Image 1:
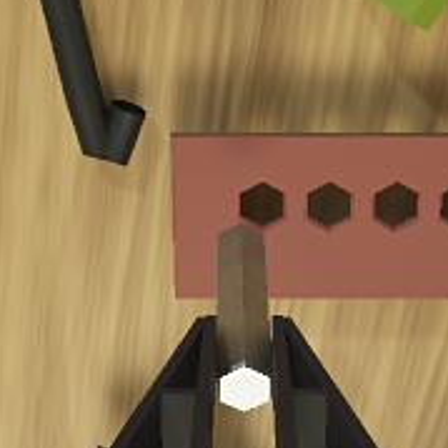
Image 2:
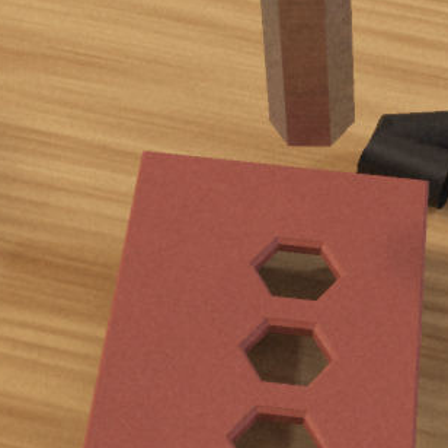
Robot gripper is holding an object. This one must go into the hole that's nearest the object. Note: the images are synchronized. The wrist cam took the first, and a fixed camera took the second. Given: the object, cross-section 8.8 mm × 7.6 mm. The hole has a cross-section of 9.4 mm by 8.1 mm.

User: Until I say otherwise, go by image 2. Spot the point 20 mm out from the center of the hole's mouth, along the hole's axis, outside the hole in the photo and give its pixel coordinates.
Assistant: [314, 126]

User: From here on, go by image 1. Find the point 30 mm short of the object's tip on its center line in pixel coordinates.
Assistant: [243, 351]

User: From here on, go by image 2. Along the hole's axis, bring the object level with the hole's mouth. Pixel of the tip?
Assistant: [298, 243]

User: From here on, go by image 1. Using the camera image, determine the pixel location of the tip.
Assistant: [241, 243]

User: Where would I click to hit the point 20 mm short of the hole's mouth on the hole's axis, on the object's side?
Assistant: [264, 249]

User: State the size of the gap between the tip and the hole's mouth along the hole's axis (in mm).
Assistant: 17 mm

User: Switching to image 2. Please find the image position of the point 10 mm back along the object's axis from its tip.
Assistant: [308, 47]

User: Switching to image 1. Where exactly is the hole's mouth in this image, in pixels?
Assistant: [262, 206]

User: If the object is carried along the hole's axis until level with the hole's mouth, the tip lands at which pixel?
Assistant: [241, 207]

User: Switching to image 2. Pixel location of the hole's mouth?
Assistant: [297, 268]

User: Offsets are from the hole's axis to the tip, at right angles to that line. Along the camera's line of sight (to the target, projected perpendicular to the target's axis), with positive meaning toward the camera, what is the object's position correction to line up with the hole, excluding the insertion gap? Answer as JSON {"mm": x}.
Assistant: {"mm": 4}

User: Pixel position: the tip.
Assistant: [312, 125]

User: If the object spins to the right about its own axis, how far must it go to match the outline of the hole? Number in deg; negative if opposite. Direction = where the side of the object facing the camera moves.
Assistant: 0.0

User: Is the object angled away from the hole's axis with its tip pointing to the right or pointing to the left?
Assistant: right
